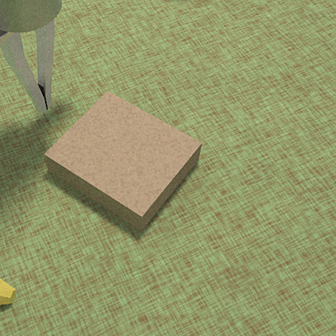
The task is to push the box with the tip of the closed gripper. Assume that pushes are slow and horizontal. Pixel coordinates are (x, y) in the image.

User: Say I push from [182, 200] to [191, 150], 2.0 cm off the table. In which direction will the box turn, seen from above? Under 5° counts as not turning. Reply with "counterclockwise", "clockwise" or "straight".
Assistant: counterclockwise
